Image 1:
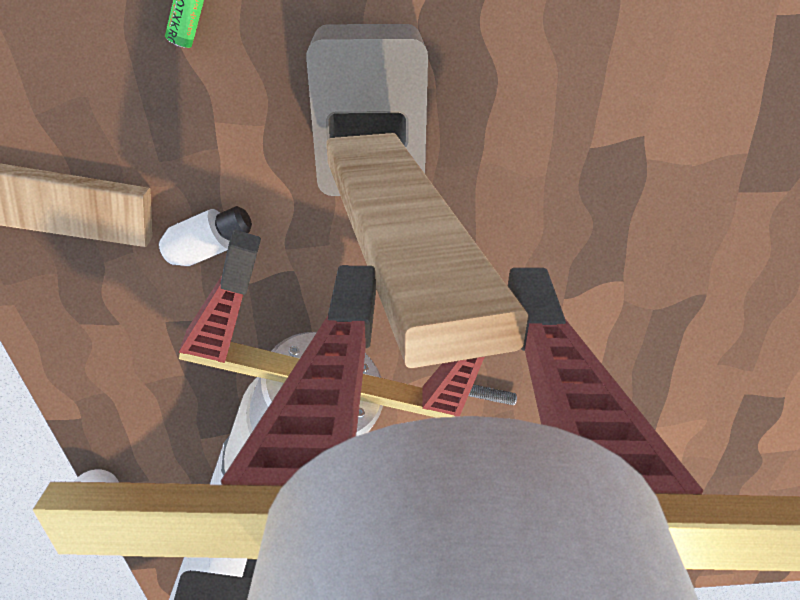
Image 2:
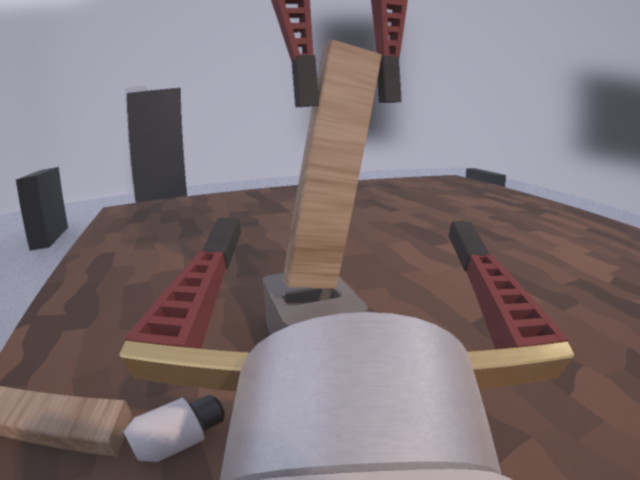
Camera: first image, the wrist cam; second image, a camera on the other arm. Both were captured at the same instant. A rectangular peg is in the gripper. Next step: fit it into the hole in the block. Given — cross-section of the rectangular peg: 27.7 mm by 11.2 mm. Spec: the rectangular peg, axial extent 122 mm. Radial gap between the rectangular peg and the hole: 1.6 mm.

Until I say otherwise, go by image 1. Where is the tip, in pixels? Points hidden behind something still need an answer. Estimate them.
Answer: [362, 149]

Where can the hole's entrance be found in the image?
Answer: [367, 131]

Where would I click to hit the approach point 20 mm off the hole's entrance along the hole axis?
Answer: [367, 149]

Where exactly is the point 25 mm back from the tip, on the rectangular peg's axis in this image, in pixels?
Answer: [375, 173]

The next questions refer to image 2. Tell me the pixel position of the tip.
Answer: [309, 283]

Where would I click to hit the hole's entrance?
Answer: [311, 294]

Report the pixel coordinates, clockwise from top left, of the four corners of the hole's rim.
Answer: [281, 293], [332, 285], [342, 296], [288, 305]

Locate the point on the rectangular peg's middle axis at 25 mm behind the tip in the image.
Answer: [318, 238]

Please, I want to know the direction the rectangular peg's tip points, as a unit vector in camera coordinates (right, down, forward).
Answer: [-0.18, 0.95, 0.26]

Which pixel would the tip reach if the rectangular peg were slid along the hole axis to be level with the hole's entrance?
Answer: [310, 298]

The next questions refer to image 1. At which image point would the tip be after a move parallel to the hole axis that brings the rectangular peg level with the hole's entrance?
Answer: [362, 141]

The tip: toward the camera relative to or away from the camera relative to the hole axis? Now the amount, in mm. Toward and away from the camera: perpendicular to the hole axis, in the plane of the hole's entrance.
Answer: 4.1 mm away

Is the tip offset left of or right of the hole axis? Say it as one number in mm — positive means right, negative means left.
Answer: -1.9

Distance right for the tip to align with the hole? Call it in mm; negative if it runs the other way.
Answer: 1.9

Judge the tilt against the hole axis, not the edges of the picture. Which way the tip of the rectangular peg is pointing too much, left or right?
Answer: It points too much to the left.

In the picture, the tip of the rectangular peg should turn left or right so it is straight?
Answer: right

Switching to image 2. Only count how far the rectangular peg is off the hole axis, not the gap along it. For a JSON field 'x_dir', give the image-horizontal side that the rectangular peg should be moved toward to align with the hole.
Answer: right

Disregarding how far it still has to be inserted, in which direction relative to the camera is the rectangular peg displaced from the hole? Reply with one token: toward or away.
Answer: toward

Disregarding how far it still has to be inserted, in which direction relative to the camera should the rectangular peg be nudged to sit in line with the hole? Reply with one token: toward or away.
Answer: away
